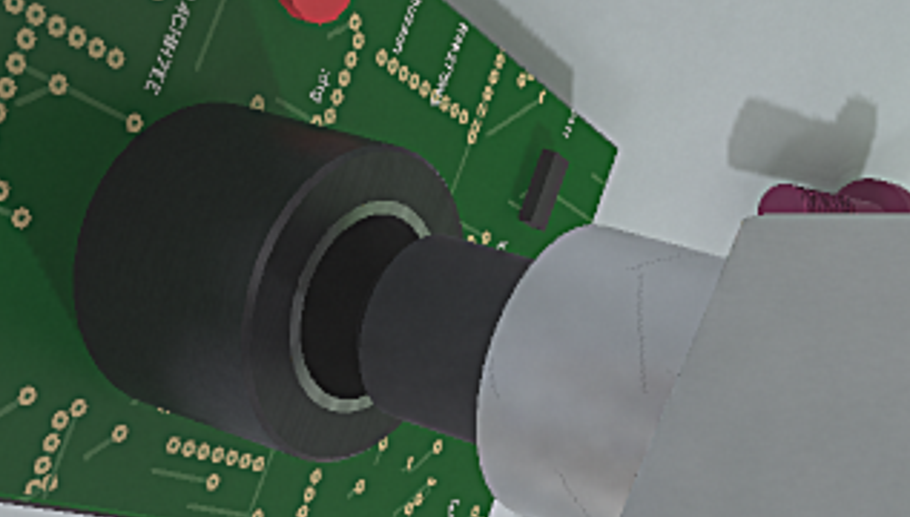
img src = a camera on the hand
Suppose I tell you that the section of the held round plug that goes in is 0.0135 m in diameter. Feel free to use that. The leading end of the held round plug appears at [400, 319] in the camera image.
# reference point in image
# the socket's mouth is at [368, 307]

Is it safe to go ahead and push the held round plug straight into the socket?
Yes. It's lined up and straight, so slide it straight in.
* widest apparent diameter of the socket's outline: 191 px
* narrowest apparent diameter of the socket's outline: 121 px
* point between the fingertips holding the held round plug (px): [839, 390]
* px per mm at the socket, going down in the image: 13.9
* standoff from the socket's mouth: 2.9 mm
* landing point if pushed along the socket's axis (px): [368, 309]
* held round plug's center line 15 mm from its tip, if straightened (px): [580, 374]
